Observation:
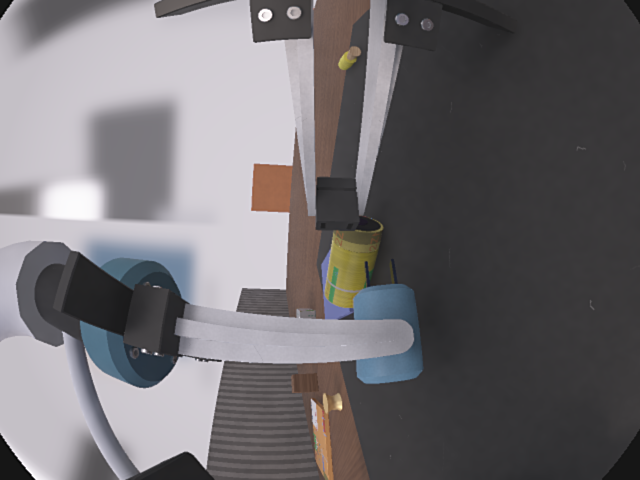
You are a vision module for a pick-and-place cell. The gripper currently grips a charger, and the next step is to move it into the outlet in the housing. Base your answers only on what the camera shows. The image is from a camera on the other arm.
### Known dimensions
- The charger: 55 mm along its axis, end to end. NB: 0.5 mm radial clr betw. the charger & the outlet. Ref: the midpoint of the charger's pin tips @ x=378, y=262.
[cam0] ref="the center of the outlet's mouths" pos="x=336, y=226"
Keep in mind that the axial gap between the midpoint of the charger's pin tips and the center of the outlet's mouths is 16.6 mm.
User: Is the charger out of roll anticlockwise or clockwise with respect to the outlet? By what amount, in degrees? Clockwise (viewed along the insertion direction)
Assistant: 11° anticlockwise

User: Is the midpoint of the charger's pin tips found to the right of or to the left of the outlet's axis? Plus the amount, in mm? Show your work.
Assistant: Tip at x=378, y=262, outlet at x=336, y=226
Gap along the axis ≈ 16.6 mm
Pushed straight in, it lands at x=376, y=230
Its miss has a component of 39.4 px to the right
Scale that way ≈ 2.03 px/mm
Offset = 39.4 / 2.03 = 19.4 mm
Final answer: 19.4 mm right

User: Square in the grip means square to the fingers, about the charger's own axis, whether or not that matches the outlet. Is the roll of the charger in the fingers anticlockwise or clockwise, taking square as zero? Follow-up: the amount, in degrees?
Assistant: 11° anticlockwise

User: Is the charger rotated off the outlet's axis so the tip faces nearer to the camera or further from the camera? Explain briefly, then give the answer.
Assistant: If it were straight, the charger would be seen about 77° from end-on
It's seen about 67° from end-on
Its tail end leans 77 - 67 = 10° nearer to the camera, so its tip points further from the camera
Final answer: Further

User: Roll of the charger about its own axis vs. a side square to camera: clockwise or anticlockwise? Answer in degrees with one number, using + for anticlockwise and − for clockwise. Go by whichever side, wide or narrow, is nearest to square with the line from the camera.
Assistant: -8

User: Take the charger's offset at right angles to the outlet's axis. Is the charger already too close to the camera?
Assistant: No

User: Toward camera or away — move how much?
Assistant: 9.0 mm toward the camera.

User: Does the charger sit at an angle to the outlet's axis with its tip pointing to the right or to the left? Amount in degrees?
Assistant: 3° left

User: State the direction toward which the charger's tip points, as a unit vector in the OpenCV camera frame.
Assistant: [-0.01, -0.84, 0.55]

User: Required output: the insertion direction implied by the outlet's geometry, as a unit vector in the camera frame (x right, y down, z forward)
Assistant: [0.00, -0.93, 0.37]

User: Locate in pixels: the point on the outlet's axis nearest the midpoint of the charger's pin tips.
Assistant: x=337, y=260
